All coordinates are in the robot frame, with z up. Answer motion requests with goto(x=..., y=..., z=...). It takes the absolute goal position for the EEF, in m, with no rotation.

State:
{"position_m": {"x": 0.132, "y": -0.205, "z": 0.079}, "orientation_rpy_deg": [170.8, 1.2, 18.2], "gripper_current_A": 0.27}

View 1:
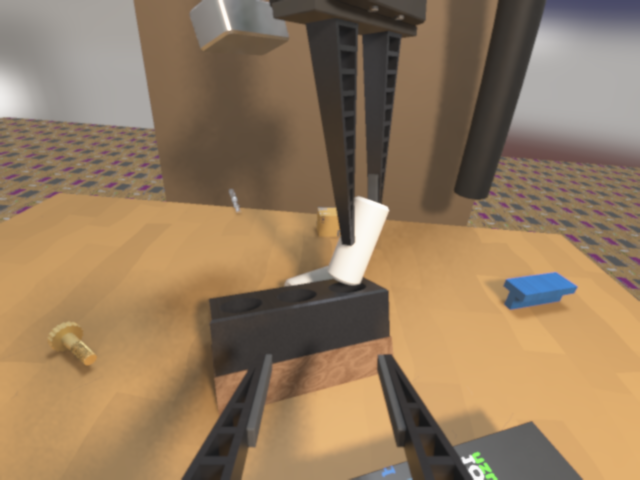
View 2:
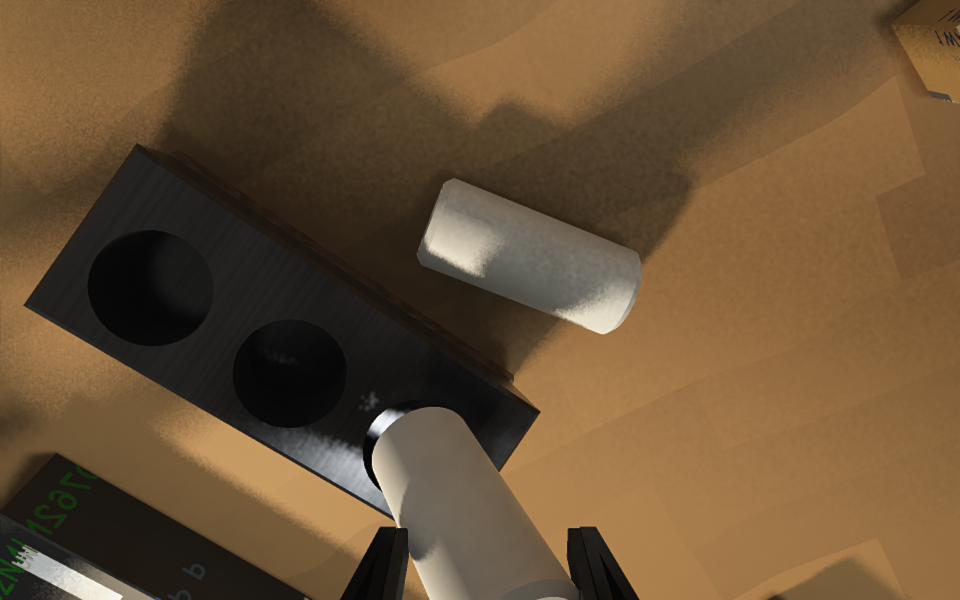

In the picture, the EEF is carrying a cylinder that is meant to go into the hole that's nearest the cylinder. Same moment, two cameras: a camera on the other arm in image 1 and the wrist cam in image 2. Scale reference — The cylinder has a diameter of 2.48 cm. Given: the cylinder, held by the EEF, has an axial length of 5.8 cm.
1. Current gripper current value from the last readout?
0.27 A

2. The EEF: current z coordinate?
0.079 m
